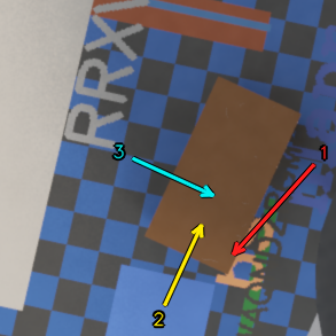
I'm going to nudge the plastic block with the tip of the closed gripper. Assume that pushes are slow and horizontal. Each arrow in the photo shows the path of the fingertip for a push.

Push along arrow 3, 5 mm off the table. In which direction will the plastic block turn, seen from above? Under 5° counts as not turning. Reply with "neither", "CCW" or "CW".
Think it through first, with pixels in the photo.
The push goes from (133, 158) to (212, 194).
In the photo, it goes mostly right.
The center of mass is at (226, 173).
The push's line passes below the center of mass.
Pushing right, below the center of mass, turns it counterclockwise.
Answer: CCW
